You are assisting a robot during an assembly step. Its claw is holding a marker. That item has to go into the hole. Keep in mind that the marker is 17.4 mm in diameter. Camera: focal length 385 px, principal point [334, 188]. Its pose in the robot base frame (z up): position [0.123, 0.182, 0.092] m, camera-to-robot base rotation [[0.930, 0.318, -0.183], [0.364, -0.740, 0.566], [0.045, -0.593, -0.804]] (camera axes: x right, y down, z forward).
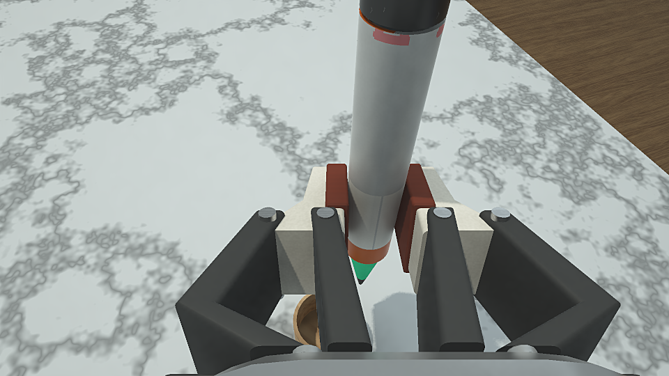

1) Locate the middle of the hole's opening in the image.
[325, 319]
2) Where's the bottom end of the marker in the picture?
[360, 282]
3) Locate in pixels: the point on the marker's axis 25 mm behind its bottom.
[364, 256]
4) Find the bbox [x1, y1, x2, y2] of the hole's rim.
[296, 291, 354, 349]
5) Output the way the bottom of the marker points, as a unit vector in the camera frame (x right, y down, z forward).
[-0.01, 0.62, 0.78]
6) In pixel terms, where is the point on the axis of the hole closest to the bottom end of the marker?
[325, 318]
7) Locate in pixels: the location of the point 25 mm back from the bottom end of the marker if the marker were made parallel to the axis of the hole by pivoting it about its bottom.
[366, 258]
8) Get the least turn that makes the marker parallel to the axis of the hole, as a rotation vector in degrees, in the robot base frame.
[1, 2, 0]
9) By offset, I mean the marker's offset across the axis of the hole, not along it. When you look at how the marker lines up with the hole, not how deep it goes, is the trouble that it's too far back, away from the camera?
Yes
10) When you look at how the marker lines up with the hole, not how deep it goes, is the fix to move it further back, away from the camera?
No
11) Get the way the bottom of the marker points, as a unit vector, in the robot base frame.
[0.04, -0.03, -1.00]
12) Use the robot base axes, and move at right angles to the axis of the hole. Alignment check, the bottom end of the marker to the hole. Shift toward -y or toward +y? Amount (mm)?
21.1 mm -y
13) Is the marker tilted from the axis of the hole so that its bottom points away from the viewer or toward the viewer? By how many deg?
2° toward
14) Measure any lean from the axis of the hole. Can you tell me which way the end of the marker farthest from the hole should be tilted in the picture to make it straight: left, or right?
Right
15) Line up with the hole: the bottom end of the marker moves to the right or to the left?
Left
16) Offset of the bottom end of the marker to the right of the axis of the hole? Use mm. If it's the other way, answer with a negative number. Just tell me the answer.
12.4
